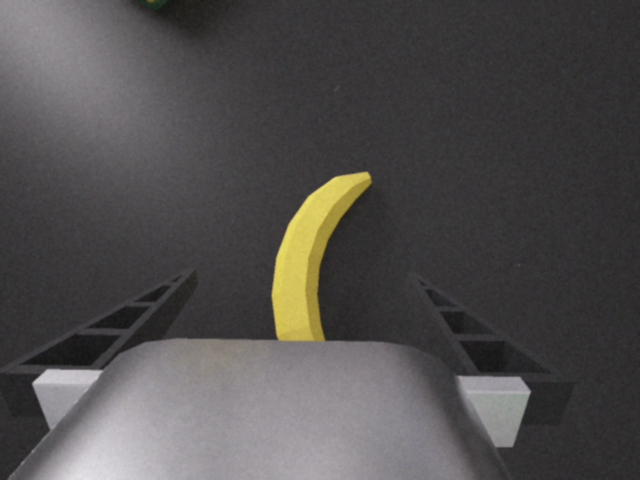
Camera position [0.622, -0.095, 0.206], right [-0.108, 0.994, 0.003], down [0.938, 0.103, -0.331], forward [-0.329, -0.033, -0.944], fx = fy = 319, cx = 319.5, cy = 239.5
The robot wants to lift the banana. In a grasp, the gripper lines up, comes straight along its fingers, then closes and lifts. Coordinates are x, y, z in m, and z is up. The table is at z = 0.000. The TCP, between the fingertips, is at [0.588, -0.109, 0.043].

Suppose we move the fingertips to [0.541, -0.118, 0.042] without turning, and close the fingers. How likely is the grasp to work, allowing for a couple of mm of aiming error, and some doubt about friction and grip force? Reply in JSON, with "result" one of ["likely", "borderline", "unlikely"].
{"result": "unlikely"}
